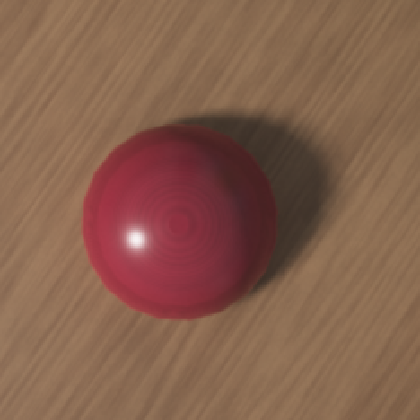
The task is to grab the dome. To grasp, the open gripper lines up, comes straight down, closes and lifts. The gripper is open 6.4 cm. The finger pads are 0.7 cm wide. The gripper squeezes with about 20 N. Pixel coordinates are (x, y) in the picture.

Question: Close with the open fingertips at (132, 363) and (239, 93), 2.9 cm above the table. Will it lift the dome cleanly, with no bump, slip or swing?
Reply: No
